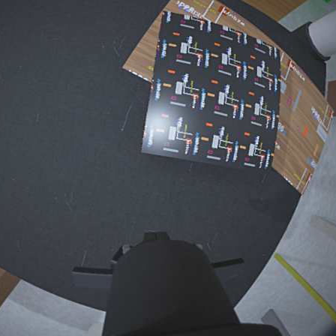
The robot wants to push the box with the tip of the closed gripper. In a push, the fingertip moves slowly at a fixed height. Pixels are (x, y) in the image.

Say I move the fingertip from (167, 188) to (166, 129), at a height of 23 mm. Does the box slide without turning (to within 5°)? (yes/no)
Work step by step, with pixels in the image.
In the image, it goes mostly up.
The center of mass is at (216, 93).
The push's line passes left of the center of mass.
Pushing up, left of the center of mass, turns it clockwise.
Answer: no
